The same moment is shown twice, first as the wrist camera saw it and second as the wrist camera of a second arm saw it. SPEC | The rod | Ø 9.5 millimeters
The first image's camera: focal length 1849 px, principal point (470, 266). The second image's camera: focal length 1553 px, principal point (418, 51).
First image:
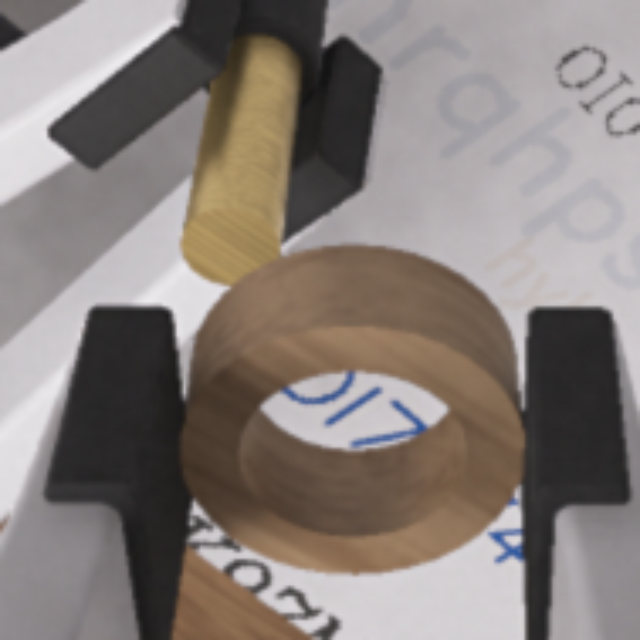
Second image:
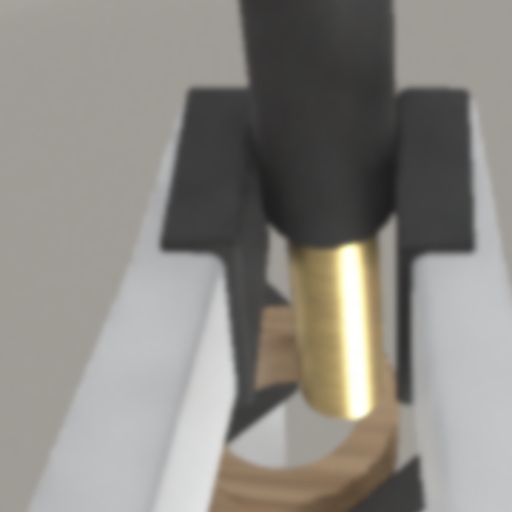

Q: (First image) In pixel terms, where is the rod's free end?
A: (230, 248)

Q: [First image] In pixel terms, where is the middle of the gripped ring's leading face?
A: (355, 371)

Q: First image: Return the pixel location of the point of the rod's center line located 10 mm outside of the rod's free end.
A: (219, 315)

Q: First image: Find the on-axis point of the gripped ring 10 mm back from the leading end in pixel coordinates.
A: (354, 450)

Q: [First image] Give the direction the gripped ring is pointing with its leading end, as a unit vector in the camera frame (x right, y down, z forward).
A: [-0.04, -0.62, 0.79]

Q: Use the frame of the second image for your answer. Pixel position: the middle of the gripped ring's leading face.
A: (285, 399)

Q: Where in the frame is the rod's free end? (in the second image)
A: (342, 382)

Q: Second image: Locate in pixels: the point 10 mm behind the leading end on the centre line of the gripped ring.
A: (288, 441)

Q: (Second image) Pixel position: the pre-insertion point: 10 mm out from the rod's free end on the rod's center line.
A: (346, 431)

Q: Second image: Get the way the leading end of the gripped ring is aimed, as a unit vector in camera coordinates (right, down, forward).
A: [0.01, -0.70, -0.72]

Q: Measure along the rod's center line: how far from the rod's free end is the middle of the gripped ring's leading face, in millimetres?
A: 18.3 mm

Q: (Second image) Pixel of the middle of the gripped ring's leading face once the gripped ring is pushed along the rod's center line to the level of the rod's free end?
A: (275, 311)

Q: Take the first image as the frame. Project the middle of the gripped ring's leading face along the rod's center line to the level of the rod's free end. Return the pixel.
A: (363, 243)

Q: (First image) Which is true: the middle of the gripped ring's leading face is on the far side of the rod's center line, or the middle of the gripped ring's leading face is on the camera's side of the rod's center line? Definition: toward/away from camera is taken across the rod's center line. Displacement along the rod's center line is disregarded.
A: Camera's side

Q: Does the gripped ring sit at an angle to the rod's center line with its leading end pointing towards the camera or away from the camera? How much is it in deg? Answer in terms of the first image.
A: Away, 0.7°

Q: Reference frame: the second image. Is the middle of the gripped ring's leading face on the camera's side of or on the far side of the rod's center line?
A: Far side

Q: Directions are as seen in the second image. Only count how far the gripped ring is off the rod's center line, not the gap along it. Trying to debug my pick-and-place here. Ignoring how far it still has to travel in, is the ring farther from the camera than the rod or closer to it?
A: Farther

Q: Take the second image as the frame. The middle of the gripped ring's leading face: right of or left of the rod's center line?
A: Left
